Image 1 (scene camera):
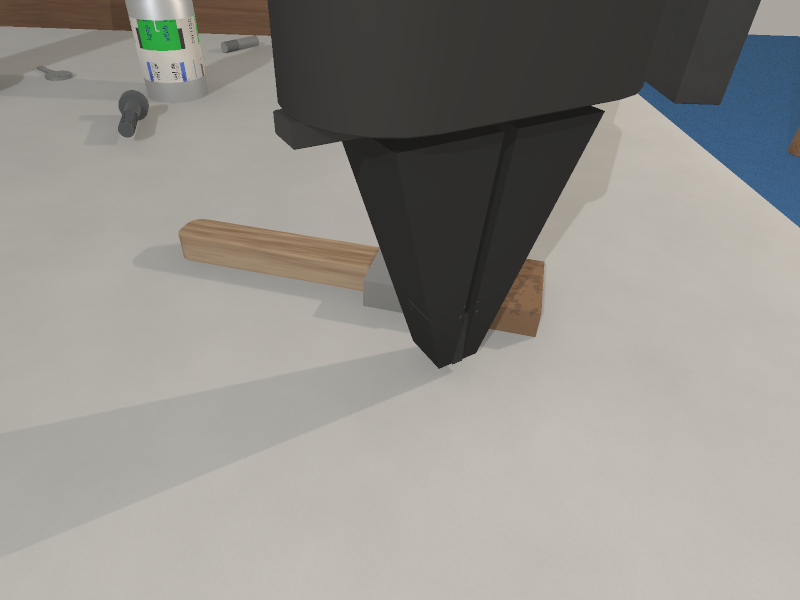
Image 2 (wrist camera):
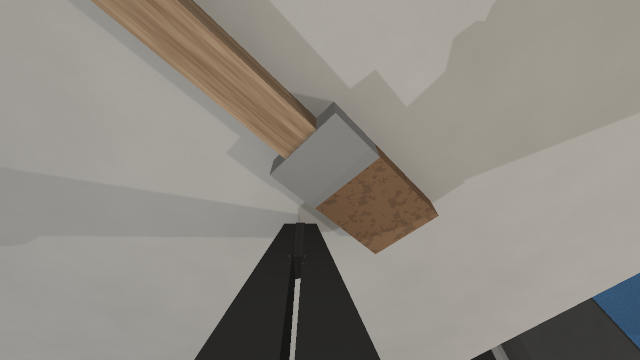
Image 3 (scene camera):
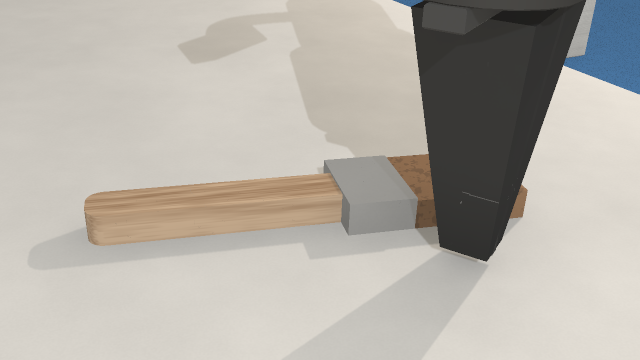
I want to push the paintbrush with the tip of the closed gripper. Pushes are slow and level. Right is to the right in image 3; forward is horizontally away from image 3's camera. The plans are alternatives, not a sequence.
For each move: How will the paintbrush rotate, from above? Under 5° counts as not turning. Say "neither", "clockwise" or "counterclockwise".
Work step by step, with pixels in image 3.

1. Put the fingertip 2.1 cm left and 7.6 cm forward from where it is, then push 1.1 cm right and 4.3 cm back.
Center of mass: (339, 196)
Path: (390, 153) to (427, 200)
Looking along the push, its line passes 3.4 cm left of the center of mass.
Pushing on the left turns it clockwise.
Answer: clockwise

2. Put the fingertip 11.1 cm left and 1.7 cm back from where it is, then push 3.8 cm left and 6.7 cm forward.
Center of mass: (339, 196)
Path: (140, 265) to (83, 170)
Looking along the push, its line passes 8.1 cm left of the center of mass.
Pushing on the left turns it clockwise.
Answer: clockwise

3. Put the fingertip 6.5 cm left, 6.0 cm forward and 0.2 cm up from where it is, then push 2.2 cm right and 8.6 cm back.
Center of mass: (339, 196)
Path: (291, 161) to (349, 281)
Looking along the push, its line passes 1.2 cm right of the center of mass.
Pushing on the right turns it counterclockwise.
Answer: counterclockwise

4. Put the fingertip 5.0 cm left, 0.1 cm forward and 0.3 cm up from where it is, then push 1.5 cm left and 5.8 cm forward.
Center of mass: (339, 196)
Path: (327, 233) to (291, 160)
Looking along the push, its line passes 1.2 cm left of the center of mass.
Pushing on the left turns it clockwise.
Answer: clockwise

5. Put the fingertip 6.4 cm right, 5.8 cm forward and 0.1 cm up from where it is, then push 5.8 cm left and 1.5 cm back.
Center of mass: (339, 196)
Path: (596, 174) to (465, 186)
Looking along the push, its line passes 0.1 cm left of the center of mass.
That leaves almost no lever to turn it.
Answer: neither

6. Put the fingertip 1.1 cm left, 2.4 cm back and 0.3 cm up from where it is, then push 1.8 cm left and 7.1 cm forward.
Center of mass: (339, 196)
Path: (453, 279) to (379, 175)
Looking along the push, its line passes 2.0 cm right of the center of mass.
Pushing on the right turns it counterclockwise.
Answer: counterclockwise
